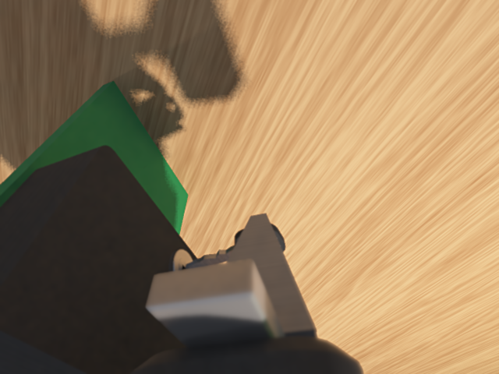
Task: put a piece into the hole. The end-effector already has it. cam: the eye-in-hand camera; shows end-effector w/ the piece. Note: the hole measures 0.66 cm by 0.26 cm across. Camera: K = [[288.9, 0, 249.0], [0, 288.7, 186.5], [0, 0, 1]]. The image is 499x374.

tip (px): [186, 267]
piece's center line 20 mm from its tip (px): [228, 253]
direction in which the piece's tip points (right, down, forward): [-0.91, 0.35, 0.24]

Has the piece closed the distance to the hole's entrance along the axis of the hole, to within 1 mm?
yes

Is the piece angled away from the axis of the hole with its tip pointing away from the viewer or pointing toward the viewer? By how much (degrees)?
away, 3°

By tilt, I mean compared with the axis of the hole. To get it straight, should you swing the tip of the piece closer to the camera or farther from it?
closer

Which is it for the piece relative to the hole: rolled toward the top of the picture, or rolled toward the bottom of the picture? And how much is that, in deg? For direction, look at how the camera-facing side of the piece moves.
Can't tell exactly from this view: somewhere between 5° up and 27° down. A closer look or another angle would help.

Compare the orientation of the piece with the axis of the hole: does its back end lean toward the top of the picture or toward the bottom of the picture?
up

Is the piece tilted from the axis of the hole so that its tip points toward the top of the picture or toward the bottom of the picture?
down

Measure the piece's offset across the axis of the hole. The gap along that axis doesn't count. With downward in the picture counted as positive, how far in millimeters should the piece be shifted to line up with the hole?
+1 mm

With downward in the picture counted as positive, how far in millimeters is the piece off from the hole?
-1 mm
